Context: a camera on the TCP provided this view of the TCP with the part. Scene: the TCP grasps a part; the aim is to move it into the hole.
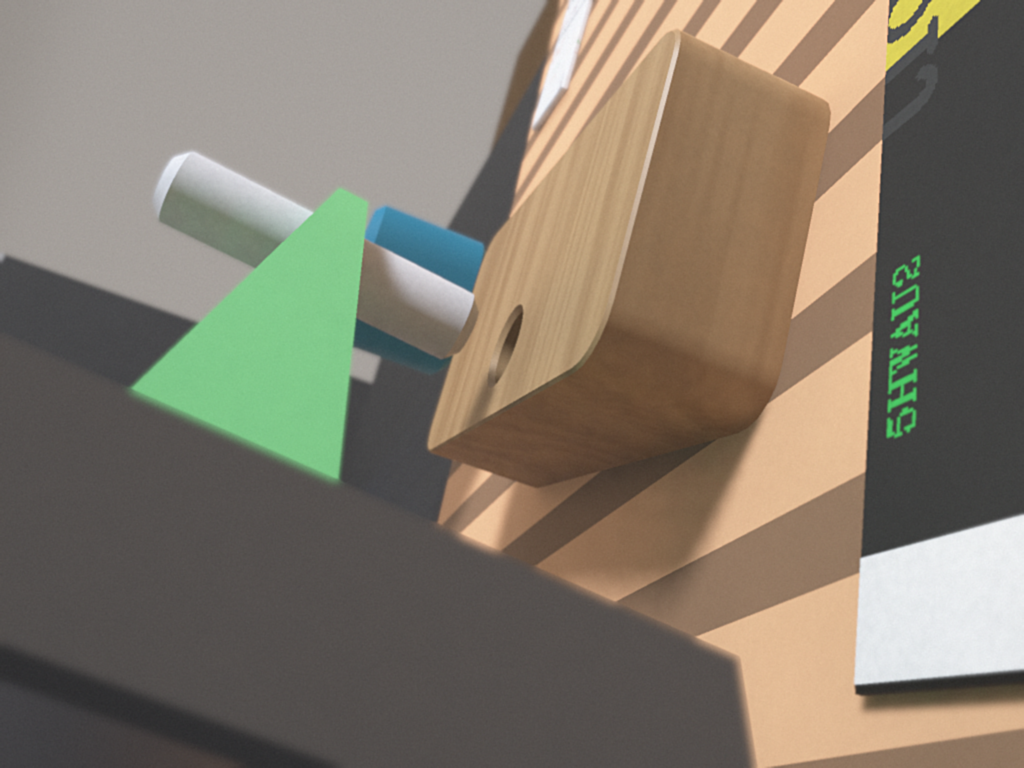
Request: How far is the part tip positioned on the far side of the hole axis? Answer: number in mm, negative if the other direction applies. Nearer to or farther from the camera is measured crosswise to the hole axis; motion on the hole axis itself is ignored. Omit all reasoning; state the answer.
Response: 0.0
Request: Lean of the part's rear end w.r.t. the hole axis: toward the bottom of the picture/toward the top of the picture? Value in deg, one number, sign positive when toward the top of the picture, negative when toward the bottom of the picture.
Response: 6
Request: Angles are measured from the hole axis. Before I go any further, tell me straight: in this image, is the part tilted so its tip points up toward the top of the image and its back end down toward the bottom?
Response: No
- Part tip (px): (467, 331)
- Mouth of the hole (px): (505, 345)
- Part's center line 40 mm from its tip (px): (200, 198)
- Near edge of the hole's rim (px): (513, 348)
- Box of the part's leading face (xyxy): [456, 310, 478, 353]
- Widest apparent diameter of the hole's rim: 77 px
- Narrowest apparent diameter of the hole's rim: 16 px
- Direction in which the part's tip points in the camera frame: [0.87, 0.43, 0.23]
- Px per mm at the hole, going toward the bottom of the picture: 6.9
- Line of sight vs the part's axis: 80°
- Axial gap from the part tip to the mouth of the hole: 5.9 mm
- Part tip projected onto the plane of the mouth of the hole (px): (505, 345)
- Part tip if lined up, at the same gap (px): (467, 331)
